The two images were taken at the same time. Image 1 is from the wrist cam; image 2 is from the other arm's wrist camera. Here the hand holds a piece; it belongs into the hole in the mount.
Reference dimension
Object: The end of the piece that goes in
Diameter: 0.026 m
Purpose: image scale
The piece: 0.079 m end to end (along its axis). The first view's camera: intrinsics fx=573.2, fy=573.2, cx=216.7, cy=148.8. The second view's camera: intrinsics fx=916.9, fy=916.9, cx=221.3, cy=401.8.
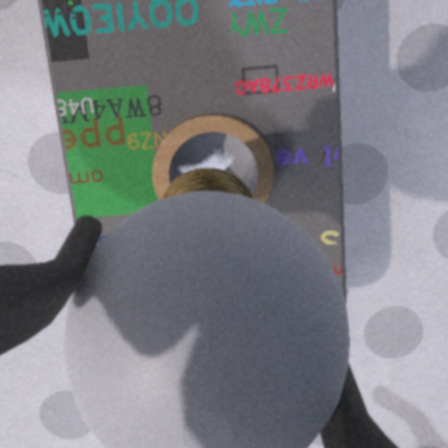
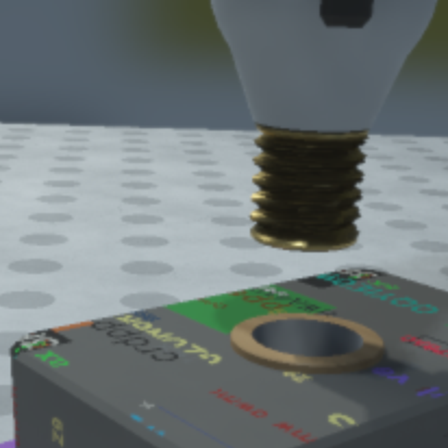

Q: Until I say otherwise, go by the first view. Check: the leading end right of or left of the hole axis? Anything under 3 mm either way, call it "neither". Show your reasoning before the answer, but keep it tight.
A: Leading end at (207, 211), hole at (213, 175)
Gap along the axis ≈ 24.0 mm
Pushed straight in, it lands at (208, 182)
Its miss has a component of 4.8 px left
Scale that way ≈ 3.27 px/mm
Offset = 4.8 / 3.27 = 1.5 mm
=> neither

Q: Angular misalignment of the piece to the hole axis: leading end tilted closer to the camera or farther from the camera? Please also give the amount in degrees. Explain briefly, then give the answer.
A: If it were straight, the piece would be seen about 21° from end-on
It's seen about 22° from end-on
Its tail end leans 22 - 21 = 1° farther from the camera, so its leading end points closer to the camera
=> 1° closer

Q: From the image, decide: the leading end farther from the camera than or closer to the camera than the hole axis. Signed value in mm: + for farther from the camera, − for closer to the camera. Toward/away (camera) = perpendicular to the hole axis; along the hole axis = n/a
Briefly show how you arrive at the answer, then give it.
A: The first view: leading end at (207, 211), hole at (213, 175)
The second view: leading end at (303, 238), hole at (307, 336)
Let g be the gap along the axis, d the offset away from the first view's camera, and s the offset to the right in the first view
s ≈ -1.5 mm
In the first view it looks 9.6 mm out along the axis: 0.3 g + 0.95 d + 0.01 s = 9.6
In the second view it looks 22.5 mm out along the axis: 0.94 g - 0.21 d - 0.25 s = 22.5
Solving: g = 24.1 mm, d = 2.5 mm
=> +2.5

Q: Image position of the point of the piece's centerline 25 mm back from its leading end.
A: (207, 252)

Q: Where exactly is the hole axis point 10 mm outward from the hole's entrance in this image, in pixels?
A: (213, 185)

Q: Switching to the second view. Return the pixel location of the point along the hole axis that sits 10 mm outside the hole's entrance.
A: (310, 297)

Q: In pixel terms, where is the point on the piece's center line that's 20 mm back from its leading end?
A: (310, 150)

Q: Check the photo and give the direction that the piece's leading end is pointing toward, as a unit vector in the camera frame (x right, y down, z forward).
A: [-0.04, 0.91, 0.41]

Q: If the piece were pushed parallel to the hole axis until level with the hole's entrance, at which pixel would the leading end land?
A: (295, 336)
